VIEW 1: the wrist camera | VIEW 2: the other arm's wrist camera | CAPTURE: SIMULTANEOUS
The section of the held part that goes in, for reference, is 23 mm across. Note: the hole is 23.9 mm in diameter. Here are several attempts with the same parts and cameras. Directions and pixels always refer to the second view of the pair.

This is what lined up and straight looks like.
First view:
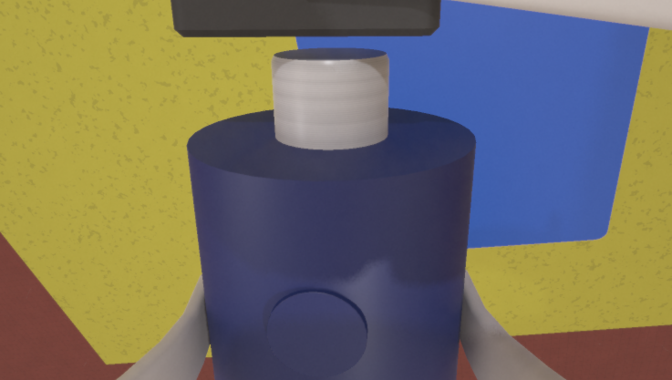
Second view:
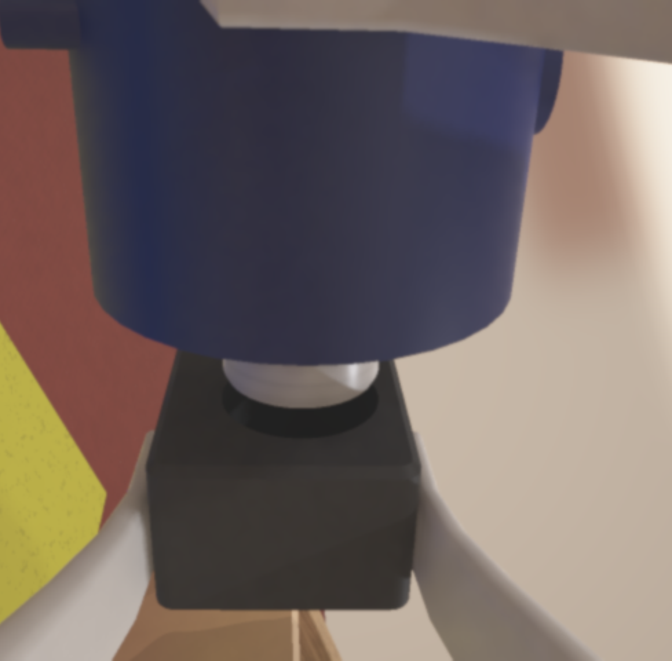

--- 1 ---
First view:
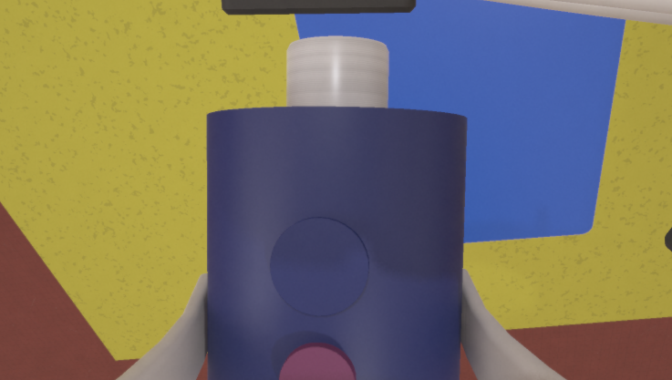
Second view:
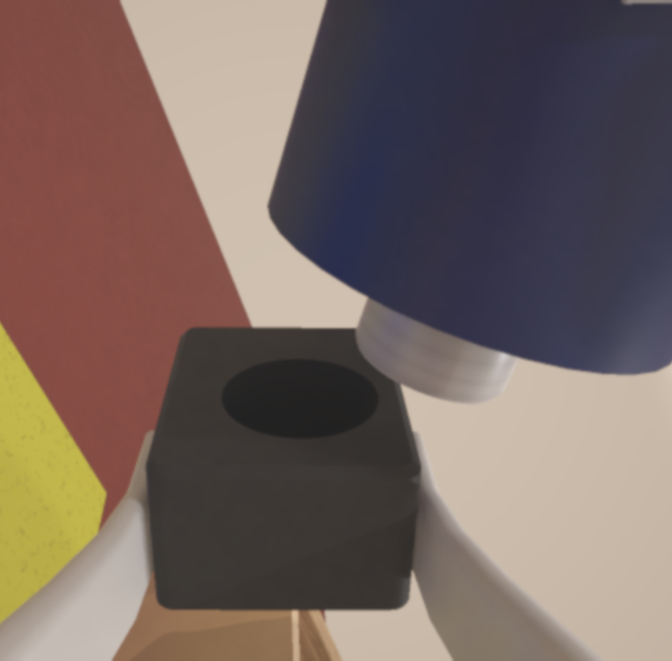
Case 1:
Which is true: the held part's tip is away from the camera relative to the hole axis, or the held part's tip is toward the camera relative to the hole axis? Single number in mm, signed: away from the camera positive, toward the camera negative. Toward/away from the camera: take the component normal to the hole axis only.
-0.2
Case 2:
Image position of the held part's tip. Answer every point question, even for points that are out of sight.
(428, 361)
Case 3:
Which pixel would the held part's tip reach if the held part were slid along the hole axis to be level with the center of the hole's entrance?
(424, 403)
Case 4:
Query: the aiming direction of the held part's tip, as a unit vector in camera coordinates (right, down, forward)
[-0.28, 0.87, 0.41]

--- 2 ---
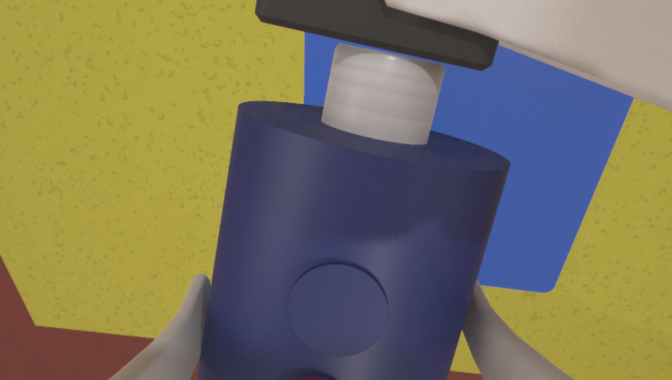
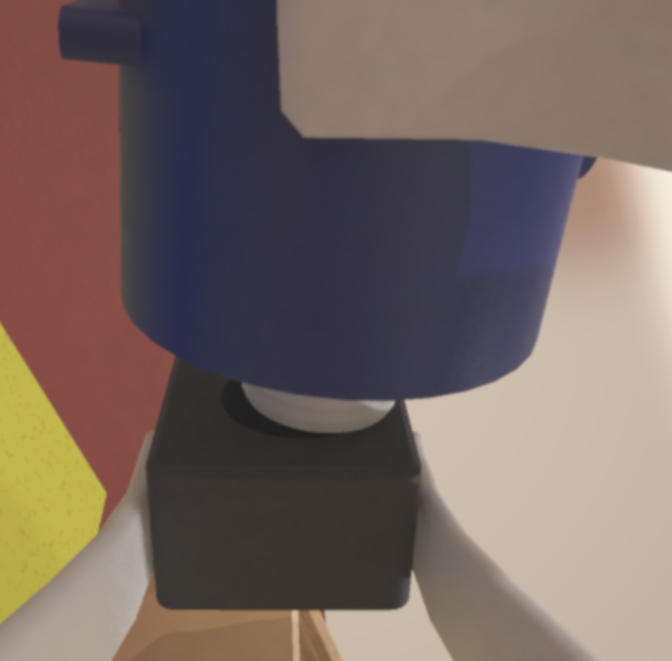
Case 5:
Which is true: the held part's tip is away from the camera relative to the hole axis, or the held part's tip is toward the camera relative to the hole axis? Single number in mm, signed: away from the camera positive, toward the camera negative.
-1.2
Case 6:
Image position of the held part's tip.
(318, 391)
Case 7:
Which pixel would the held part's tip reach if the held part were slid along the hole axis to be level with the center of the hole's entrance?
(317, 399)
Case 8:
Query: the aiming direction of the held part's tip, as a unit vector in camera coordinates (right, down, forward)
[-0.09, 0.89, 0.44]

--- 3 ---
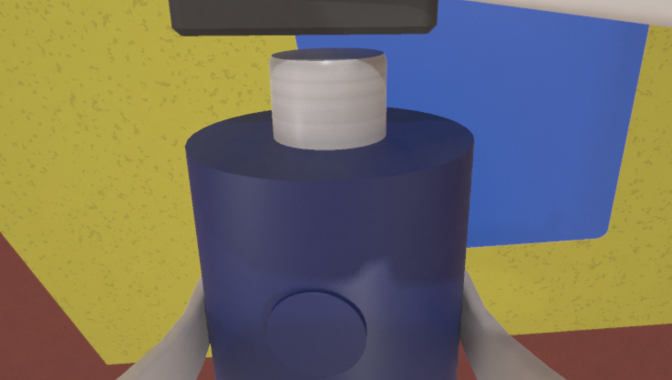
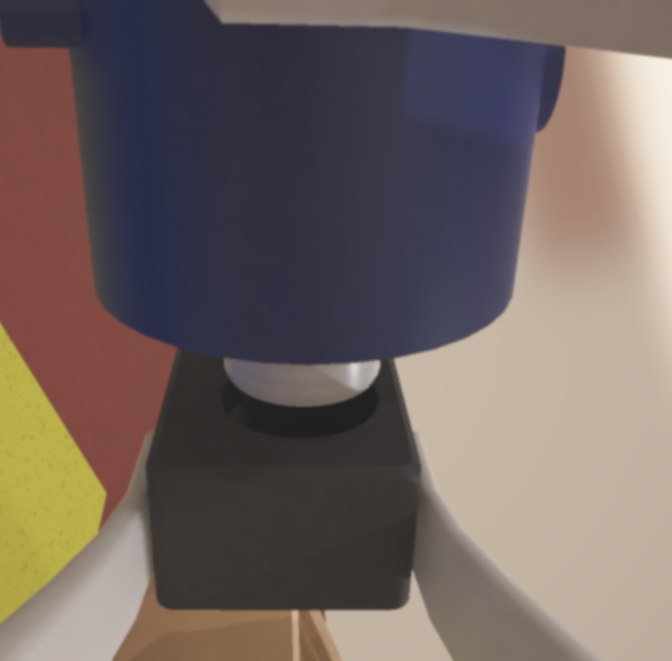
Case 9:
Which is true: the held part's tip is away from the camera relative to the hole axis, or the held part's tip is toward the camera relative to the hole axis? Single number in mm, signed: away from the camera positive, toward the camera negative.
+0.1
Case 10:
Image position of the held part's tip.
(301, 368)
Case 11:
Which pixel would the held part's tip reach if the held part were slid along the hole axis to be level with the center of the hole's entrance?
(301, 395)
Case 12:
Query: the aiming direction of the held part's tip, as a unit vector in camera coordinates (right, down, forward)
[-0.01, 0.90, 0.44]
